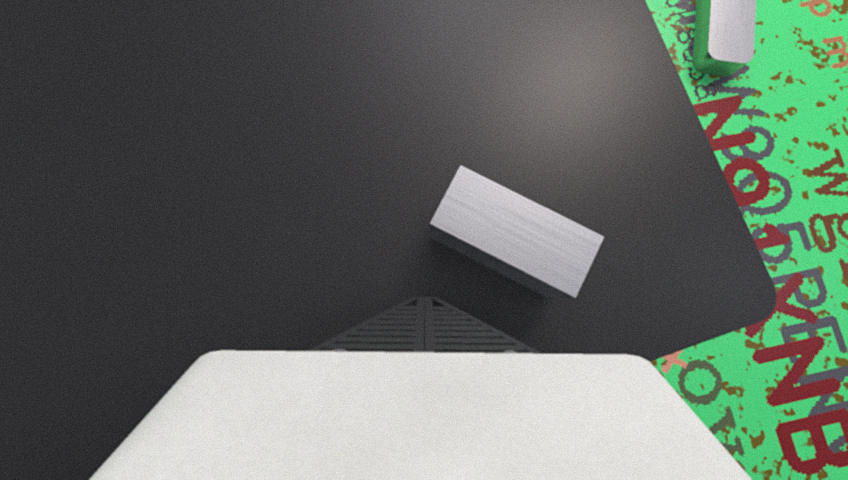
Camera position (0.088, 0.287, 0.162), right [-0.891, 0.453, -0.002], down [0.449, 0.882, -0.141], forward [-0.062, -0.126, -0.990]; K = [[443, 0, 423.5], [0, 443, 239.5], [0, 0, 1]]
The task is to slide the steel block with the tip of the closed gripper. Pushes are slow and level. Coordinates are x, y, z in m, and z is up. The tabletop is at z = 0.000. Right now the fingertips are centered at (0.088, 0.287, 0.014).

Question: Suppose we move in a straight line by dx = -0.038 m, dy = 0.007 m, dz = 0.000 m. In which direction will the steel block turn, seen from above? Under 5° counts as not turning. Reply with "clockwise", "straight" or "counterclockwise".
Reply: counterclockwise

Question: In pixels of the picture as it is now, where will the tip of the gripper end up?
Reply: (535, 272)

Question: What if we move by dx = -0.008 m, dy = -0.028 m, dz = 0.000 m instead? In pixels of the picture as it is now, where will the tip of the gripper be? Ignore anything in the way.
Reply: (407, 220)

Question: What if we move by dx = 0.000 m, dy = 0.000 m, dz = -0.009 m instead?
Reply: (424, 304)
